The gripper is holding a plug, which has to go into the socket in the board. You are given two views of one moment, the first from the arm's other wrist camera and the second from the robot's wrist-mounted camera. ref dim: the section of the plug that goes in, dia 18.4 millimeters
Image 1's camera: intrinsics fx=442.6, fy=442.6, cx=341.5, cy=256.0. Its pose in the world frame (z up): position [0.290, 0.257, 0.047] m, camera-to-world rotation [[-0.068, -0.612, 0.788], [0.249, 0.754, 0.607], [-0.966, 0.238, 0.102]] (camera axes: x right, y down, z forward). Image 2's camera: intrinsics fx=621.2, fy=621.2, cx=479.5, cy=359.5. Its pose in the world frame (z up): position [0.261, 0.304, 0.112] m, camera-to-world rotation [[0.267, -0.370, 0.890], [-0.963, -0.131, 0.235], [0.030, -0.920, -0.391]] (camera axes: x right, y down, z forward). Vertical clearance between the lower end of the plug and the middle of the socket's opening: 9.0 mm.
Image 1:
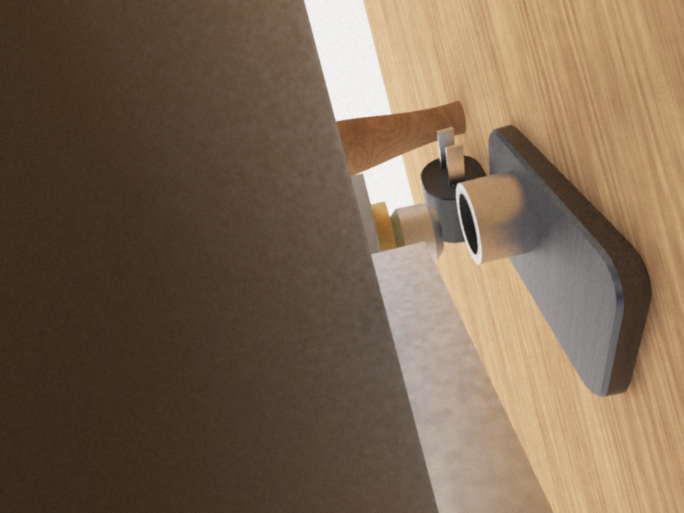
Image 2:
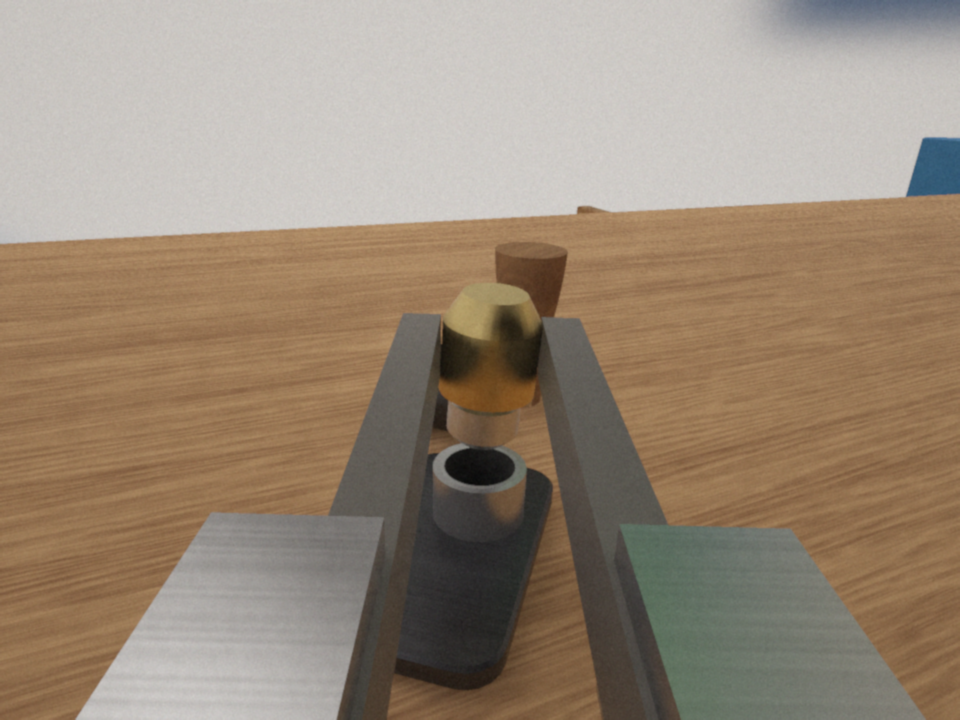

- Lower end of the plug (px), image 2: (481, 436)
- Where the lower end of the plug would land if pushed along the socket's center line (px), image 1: (468, 223)
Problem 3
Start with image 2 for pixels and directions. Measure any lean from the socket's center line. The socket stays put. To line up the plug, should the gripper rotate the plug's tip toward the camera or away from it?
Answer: Rotate the tip 1.7° toward the camera.
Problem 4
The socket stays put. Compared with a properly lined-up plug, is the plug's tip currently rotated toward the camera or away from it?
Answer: The tip is rotated 1.7° away from the camera.
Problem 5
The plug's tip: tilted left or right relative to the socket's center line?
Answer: Left
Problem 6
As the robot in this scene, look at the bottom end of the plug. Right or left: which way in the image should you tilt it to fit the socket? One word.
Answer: right
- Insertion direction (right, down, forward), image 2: [-0.03, 0.92, 0.39]
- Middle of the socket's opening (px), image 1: (468, 224)
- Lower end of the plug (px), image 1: (438, 231)
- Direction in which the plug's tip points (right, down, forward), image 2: [-0.09, 0.90, 0.42]
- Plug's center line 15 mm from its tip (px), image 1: (388, 241)
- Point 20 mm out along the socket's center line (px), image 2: (482, 398)
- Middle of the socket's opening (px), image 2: (479, 465)
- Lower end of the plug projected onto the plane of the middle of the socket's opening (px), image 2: (480, 465)
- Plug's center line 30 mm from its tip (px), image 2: (492, 329)
